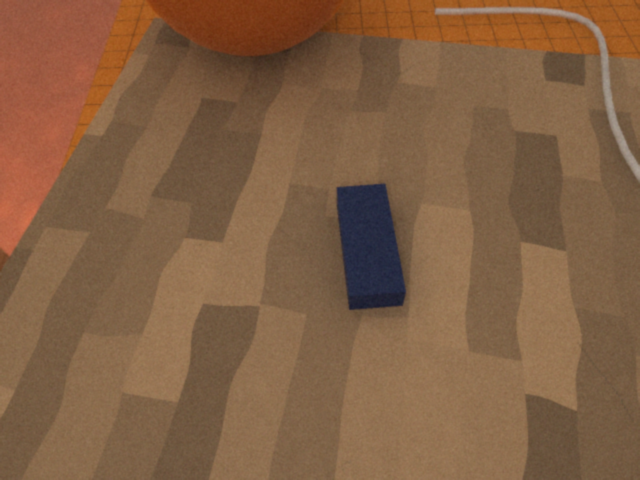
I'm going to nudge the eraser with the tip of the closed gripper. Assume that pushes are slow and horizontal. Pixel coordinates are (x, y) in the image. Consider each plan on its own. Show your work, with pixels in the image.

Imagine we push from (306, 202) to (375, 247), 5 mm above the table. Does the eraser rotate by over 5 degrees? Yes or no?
Center of mass: (368, 243)
Looking along the push, its line passes 1 mm left of the center of mass.
The fingertip meets that side 44° from head-on, so it slides along it, and the force ends up left of the center of mass.
That turns it clockwise.
Answer: Yes

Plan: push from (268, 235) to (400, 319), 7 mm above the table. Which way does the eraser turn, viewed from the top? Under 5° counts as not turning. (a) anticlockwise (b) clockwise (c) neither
Center of mass: (368, 243)
Looking along the push, its line passes 22 mm right of the center of mass.
Pushing on the right turns it counterclockwise.
Answer: a

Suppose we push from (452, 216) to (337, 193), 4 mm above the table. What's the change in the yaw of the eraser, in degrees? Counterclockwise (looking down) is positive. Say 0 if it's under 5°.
Center of mass: (368, 243)
Looking along the push, its line passes 25 mm right of the center of mass.
Pushing on the right turns it counterclockwise.
Answer: 40

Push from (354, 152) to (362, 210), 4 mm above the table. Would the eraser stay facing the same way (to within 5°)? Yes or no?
Center of mass: (368, 243)
The line of the push goes through the center of mass.
That leaves almost no lever to turn it.
Answer: Yes

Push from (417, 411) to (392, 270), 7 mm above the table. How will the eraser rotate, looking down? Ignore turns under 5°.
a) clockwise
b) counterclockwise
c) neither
Center of mass: (368, 243)
Looking along the push, its line passes 8 mm right of the center of mass.
Pushing on the right turns it counterclockwise.
Answer: b

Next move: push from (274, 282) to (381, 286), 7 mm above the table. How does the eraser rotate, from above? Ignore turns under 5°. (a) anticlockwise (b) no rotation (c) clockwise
Center of mass: (368, 243)
Looking along the push, its line passes 21 mm right of the center of mass.
Pushing on the right turns it counterclockwise.
Answer: a
